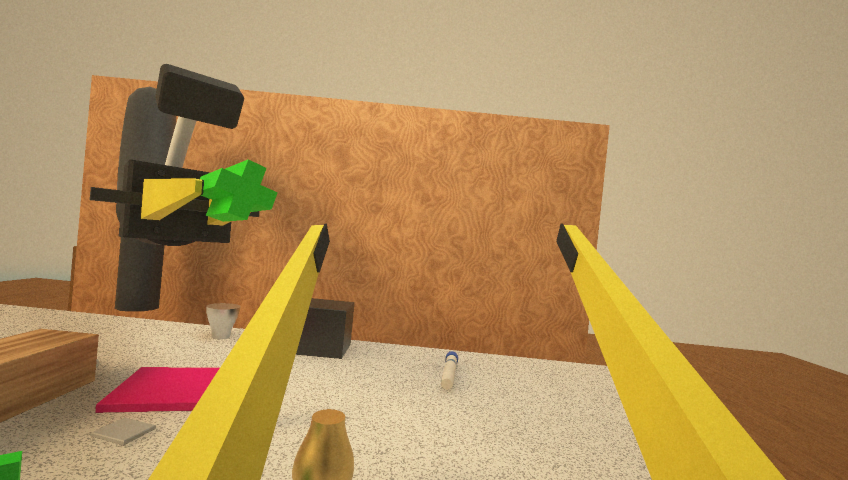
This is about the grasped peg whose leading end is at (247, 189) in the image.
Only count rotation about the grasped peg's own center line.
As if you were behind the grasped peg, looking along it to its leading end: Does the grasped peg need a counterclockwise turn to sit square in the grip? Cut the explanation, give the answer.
No
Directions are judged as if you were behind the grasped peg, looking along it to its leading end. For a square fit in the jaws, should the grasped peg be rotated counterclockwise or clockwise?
Clockwise
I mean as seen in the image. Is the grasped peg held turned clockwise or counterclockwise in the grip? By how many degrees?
16° clockwise
